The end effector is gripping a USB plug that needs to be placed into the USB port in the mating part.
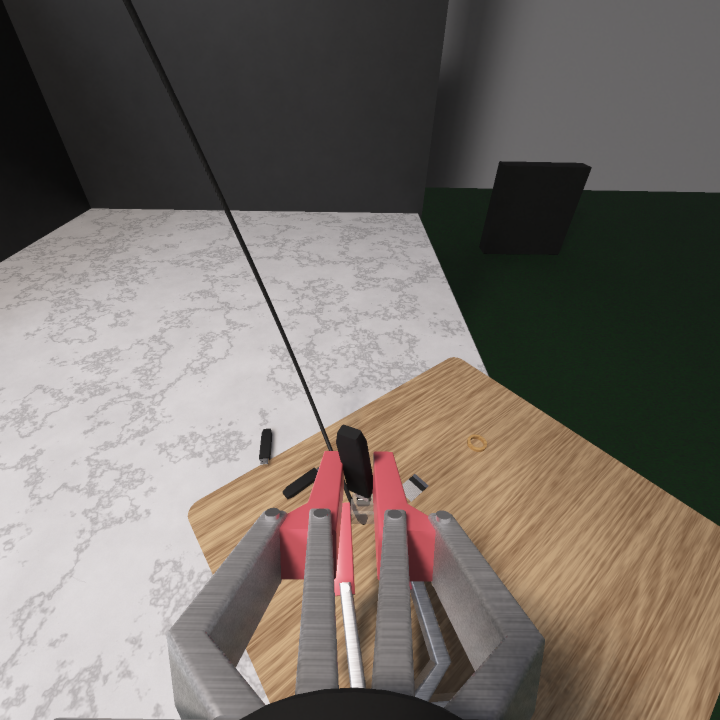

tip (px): [363, 497]
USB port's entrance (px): [363, 498]
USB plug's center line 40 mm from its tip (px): [351, 442]
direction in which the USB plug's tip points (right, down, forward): [0.12, 0.77, 0.63]
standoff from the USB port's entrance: 66.4 mm
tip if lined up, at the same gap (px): [362, 433]
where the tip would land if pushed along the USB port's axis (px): [363, 558]
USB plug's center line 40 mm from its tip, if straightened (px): [362, 442]
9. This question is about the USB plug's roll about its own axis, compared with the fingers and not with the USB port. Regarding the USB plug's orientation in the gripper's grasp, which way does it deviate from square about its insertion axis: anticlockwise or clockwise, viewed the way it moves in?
Clockwise
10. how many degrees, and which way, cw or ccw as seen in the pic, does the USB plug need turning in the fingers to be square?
27° ccw
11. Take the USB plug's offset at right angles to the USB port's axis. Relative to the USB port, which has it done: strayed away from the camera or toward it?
toward
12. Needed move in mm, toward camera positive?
-37.4 mm
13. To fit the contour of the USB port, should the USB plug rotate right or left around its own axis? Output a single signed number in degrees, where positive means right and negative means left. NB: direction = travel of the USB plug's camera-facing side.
+27
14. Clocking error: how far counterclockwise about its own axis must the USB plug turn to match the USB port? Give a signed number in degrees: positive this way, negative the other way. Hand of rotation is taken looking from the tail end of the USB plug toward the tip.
+27
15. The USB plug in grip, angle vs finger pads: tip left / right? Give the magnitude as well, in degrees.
right, 8°
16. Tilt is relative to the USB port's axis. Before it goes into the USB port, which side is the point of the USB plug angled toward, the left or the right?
It's angled toward the right.
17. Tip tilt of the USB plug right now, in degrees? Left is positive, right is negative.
-6°
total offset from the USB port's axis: 37.4 mm
